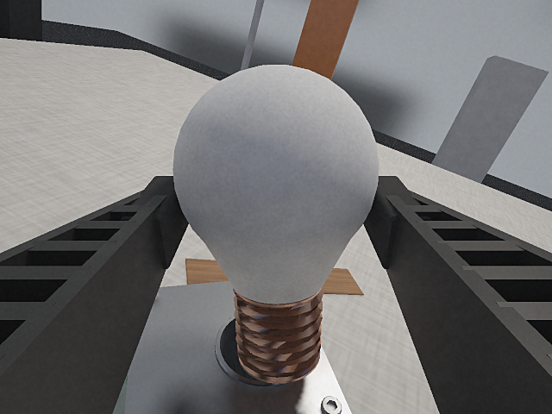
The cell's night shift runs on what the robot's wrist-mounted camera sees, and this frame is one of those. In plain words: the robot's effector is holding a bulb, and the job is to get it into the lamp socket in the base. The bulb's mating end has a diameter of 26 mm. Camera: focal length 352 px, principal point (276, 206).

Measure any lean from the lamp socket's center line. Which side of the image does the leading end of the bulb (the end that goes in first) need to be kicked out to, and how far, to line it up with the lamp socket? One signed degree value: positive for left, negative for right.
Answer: 9.5°
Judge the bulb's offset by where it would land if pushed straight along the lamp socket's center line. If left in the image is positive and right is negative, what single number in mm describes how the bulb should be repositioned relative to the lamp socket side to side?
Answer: +6.3 mm
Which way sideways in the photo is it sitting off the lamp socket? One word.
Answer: right
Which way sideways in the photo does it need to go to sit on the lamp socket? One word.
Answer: left
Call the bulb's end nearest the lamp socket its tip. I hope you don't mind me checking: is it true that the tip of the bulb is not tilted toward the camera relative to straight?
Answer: No
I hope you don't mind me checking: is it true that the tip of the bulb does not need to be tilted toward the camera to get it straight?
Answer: Yes
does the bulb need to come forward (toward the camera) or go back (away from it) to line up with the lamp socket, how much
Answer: back, 6.2 mm
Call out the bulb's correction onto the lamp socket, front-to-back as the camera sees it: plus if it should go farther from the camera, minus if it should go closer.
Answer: +6.2 mm
